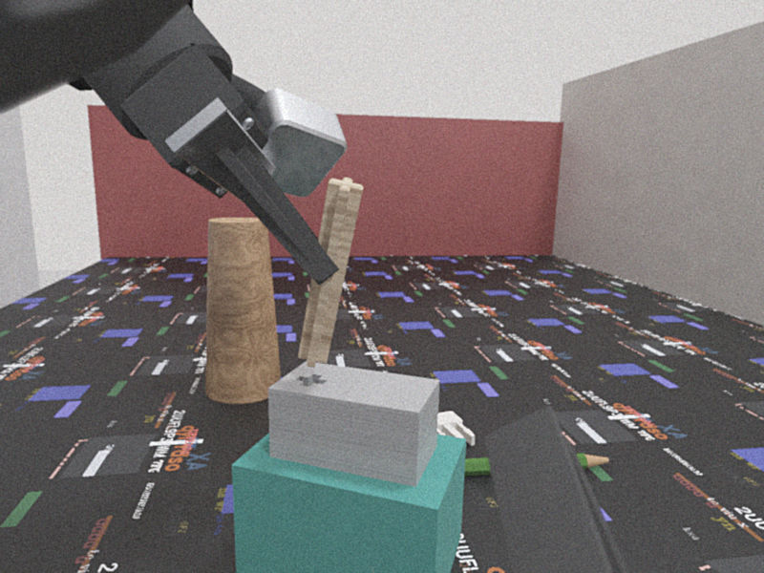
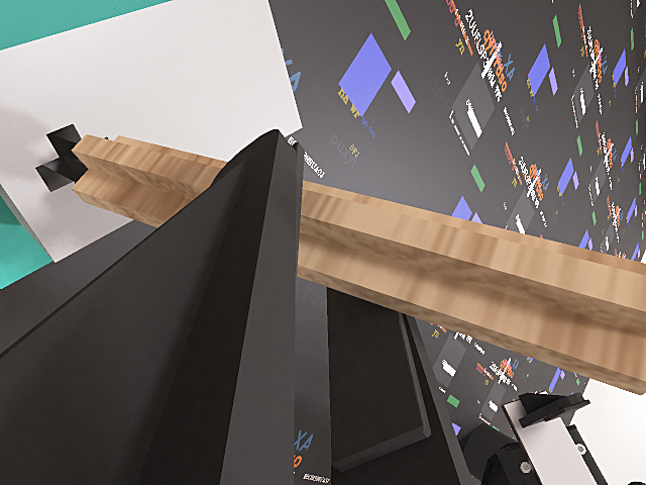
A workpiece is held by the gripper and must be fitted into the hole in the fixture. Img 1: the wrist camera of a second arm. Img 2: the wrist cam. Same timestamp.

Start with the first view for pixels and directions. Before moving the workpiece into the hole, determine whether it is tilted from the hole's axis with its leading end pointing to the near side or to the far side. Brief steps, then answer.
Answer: If it were straight, the workpiece would be seen about 70° from end-on
It's seen about 52° from end-on
Its tail end leans 70 - 52 = 18° to the near side, so its leading end points to the far side
=> far side

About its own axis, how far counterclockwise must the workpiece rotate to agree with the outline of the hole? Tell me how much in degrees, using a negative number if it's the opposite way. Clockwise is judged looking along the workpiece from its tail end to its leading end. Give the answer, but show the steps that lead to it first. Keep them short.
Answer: Across its leading end, its midline runs from [300, 357] to [324, 361]
Matched to the hole, that would run from [301, 354] to [323, 364]
So it's rolled about 18° counterclockwise
=> -18

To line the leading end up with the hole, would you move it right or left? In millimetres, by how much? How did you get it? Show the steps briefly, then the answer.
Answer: Leading end at [312, 359], hole at [311, 380]
Gap along the axis ≈ 9.9 mm
Pushed straight in, it lands at [312, 380]
Its miss has a component of 1.7 px right
Scale that way ≈ 2.22 px/mm
Offset = 1.7 / 2.22 = 0.8 mm
=> left, 0.8 mm

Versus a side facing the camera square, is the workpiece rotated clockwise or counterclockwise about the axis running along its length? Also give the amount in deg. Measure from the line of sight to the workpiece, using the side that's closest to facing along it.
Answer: clockwise, 3 deg

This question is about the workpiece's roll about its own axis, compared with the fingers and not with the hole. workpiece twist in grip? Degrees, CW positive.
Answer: -7°

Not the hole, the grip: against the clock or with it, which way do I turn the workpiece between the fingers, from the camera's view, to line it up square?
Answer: with
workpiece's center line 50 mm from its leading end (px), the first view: [331, 262]
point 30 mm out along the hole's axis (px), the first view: [310, 316]
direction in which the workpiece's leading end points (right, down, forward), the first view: [-0.21, 0.85, 0.48]
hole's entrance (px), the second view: [79, 163]
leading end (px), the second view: [98, 167]
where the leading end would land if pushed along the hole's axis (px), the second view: [82, 160]

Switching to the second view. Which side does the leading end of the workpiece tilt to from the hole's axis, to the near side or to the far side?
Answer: near side

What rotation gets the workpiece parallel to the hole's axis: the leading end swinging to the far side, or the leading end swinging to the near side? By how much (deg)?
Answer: far side, 20 deg
